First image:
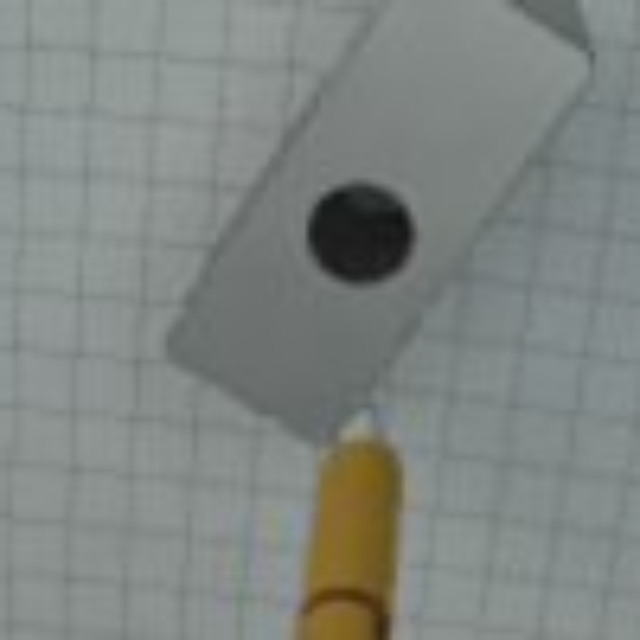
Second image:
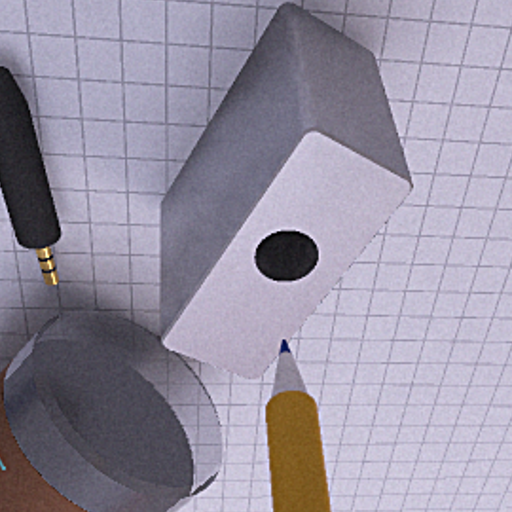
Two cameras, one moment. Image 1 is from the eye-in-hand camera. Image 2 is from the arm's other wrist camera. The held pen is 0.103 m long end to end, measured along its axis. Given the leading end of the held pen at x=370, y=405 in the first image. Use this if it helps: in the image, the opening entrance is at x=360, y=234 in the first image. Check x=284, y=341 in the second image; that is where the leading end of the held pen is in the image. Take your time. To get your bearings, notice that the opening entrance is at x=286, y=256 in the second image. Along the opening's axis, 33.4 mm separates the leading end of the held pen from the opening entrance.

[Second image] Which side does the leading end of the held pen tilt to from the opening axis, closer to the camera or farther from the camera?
Farther

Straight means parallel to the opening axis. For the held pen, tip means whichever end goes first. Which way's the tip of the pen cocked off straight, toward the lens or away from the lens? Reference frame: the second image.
Away

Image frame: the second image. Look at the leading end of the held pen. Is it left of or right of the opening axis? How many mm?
Left, 2.5 mm

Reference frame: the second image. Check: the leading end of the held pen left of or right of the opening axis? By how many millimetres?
Left, 2.5 mm

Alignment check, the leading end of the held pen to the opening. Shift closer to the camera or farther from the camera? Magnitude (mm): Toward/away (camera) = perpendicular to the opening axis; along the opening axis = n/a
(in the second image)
Farther, 9.8 mm

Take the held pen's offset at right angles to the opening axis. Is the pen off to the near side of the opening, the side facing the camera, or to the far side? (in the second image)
near
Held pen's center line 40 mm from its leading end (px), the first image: x=347, y=597
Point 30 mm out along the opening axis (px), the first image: x=339, y=305
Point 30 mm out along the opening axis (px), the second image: x=302, y=367
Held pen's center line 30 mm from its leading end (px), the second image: x=298, y=477
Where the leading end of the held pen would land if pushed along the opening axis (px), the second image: x=268, y=215
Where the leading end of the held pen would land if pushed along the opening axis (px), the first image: x=389, y=312

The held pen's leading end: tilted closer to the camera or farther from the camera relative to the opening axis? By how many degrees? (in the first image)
Closer, 4.3°
